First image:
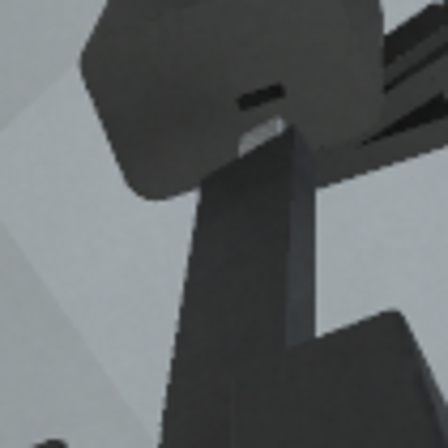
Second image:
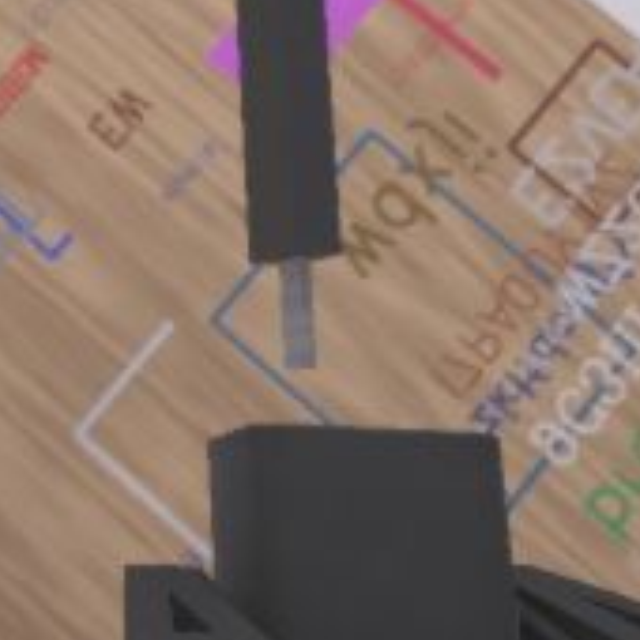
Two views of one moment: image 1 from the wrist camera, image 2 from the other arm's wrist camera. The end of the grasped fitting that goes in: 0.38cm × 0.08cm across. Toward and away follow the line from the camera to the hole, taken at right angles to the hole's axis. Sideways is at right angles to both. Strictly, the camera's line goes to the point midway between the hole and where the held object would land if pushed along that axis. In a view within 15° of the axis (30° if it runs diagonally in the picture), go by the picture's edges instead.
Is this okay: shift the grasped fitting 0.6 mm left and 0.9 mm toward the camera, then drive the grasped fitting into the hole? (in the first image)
No. Tilt the grasped fitting's tail end 2° left, pivoting on its leading end. Roll it 11° clockwise, as seen from its tail end. Then make that move, and guide it straight in.
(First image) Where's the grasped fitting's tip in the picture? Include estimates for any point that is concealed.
[262, 129]
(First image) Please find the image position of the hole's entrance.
[261, 97]
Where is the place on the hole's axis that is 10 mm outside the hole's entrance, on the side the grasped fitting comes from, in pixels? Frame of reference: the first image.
[251, 144]
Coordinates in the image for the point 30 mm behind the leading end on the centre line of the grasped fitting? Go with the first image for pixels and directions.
[246, 304]
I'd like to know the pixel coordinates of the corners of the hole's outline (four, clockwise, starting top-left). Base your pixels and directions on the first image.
[235, 97], [281, 82], [286, 96], [240, 111]
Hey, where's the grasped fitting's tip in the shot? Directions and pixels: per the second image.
[300, 368]
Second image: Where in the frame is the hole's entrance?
[321, 434]
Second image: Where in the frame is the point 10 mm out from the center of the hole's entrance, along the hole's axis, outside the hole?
[311, 293]
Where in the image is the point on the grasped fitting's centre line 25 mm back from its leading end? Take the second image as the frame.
[281, 34]
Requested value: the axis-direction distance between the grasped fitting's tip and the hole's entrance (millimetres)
4.5 mm
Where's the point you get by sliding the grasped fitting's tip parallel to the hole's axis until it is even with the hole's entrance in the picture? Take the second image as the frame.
[305, 433]
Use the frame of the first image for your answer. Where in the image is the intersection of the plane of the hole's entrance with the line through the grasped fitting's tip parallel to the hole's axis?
[266, 108]
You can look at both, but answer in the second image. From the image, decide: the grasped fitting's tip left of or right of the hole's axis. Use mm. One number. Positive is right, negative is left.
-1.1
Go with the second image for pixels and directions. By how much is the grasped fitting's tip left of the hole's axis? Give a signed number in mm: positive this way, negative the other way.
1.1
